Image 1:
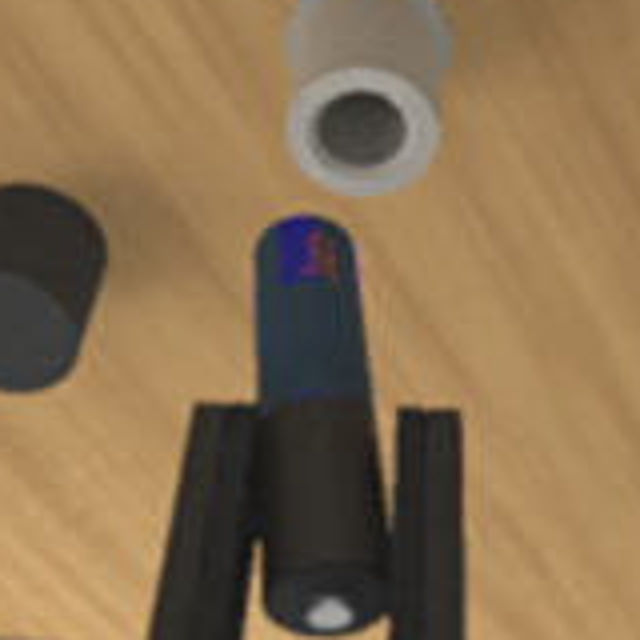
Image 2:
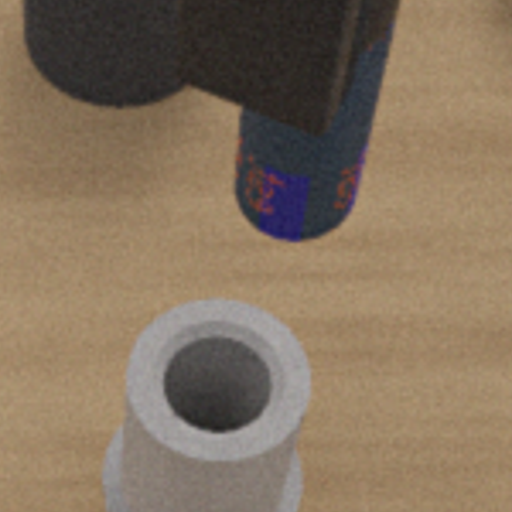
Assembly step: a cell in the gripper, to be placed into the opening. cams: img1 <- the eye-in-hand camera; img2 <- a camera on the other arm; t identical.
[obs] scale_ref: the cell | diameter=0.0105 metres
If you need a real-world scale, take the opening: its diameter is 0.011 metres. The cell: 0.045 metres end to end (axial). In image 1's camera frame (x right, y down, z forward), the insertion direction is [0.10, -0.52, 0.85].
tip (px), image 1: (304, 253)
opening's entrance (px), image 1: (361, 134)
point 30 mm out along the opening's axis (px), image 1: (350, 295)
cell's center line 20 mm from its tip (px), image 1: (314, 388)
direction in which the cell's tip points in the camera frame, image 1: [-0.02, -0.51, 0.86]
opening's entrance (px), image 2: (218, 378)
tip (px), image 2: (295, 188)
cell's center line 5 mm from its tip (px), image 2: (300, 156)
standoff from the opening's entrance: 26.4 mm
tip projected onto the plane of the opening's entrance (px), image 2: (261, 350)
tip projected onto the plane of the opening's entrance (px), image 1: (320, 116)
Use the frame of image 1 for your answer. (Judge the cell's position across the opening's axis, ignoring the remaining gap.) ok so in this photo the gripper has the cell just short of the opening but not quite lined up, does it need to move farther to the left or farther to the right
farther to the right
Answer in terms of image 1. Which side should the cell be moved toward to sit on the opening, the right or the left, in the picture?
right
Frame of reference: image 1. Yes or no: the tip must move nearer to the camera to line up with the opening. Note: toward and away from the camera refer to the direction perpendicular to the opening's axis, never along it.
no
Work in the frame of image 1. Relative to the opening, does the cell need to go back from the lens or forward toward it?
Back from the lens, 2.0 mm.
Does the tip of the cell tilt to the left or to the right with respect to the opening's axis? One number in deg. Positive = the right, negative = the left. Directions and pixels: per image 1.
-7
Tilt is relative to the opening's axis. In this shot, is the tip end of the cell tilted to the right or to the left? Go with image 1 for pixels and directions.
It's tilted to the left.
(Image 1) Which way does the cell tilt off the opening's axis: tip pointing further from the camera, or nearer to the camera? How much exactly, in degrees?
1° further
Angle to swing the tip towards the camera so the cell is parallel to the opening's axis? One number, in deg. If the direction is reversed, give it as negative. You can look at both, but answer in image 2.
7
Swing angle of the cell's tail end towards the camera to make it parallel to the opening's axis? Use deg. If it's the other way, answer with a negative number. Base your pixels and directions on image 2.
-7
